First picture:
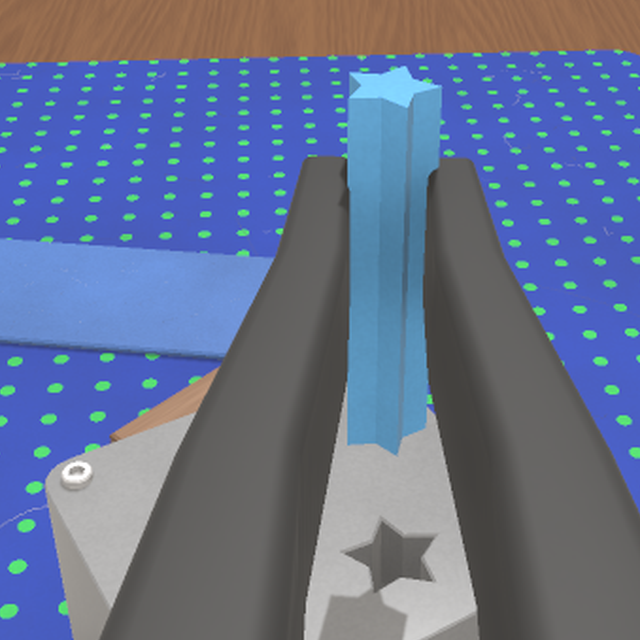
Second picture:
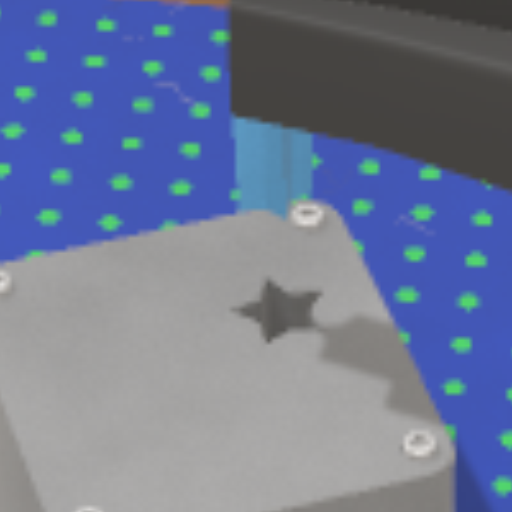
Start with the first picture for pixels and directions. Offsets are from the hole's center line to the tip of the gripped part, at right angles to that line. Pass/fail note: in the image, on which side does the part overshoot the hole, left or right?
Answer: Left

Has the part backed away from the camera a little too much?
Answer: Yes

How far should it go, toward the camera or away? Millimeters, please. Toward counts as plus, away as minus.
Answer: +1 mm

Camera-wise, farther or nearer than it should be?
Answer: Farther
